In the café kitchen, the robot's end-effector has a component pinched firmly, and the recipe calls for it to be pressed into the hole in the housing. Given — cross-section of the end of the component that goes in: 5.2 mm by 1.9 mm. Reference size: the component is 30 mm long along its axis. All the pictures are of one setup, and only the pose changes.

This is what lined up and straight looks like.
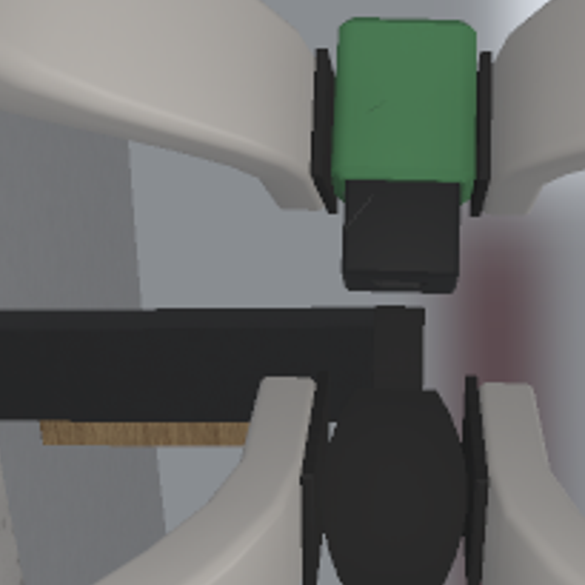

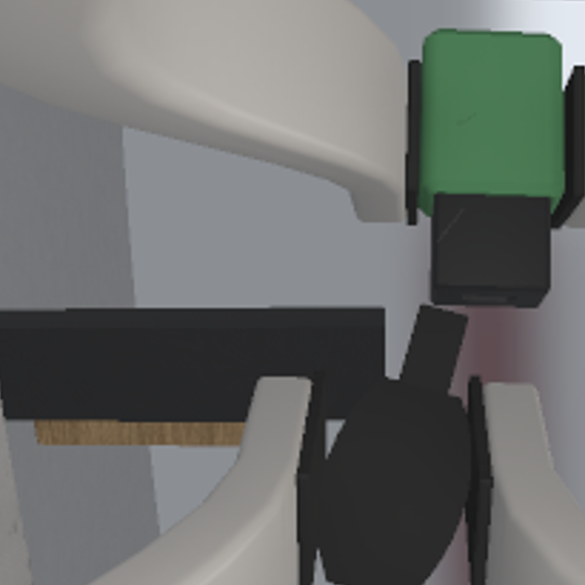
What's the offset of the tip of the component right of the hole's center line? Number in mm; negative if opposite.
-5

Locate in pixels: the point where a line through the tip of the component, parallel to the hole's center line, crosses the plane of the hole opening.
(444, 300)

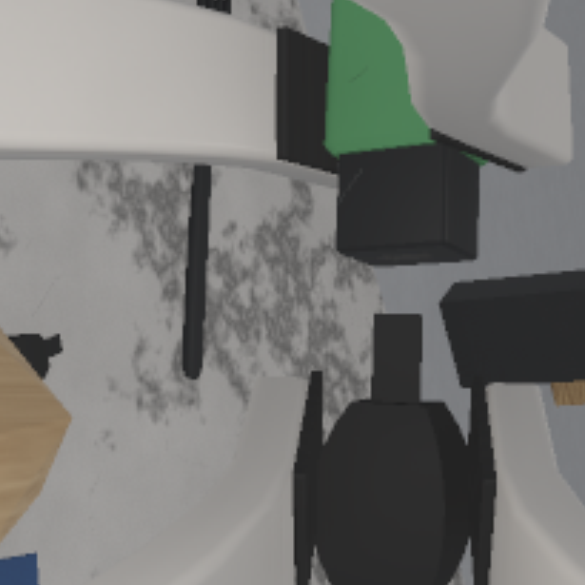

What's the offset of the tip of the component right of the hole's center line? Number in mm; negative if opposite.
0

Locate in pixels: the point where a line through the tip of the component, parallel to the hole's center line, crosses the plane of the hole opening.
(401, 265)

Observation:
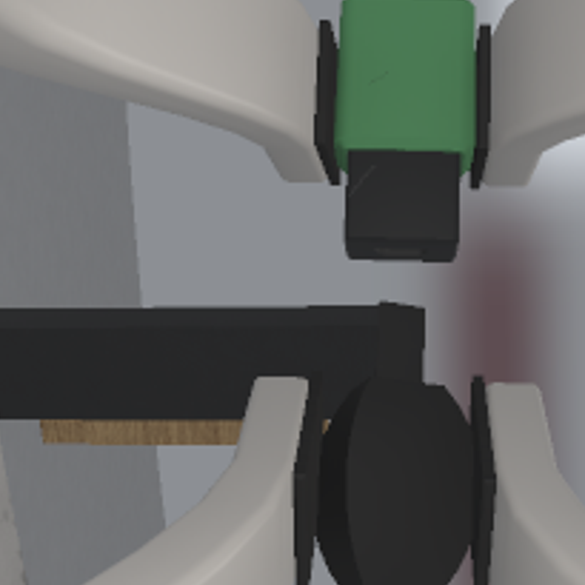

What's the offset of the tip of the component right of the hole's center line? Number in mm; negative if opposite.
0

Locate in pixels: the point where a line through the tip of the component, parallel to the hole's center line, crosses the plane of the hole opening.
(400, 252)

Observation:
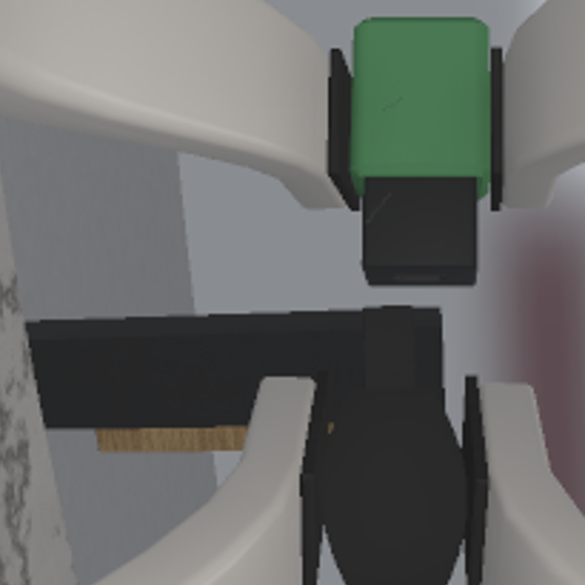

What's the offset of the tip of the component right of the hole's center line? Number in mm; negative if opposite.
-3

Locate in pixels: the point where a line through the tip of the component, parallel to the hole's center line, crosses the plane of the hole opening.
(388, 274)

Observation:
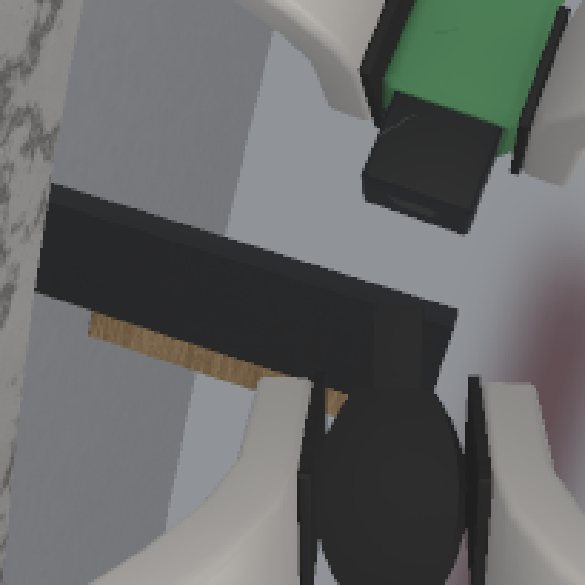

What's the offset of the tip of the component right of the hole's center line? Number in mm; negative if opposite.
2

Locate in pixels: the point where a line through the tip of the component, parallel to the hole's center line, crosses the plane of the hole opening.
(431, 221)

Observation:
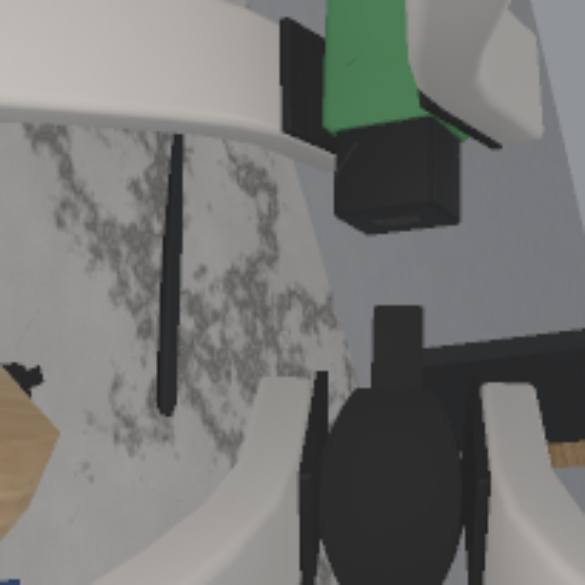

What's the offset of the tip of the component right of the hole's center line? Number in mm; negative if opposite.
0

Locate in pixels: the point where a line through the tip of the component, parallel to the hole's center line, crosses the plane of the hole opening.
(400, 209)

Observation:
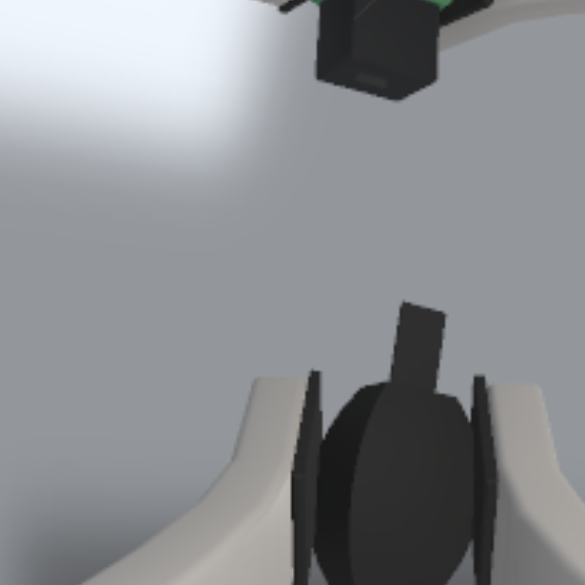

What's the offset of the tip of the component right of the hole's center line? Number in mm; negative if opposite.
6

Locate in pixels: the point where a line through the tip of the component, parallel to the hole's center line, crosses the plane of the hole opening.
(428, 64)
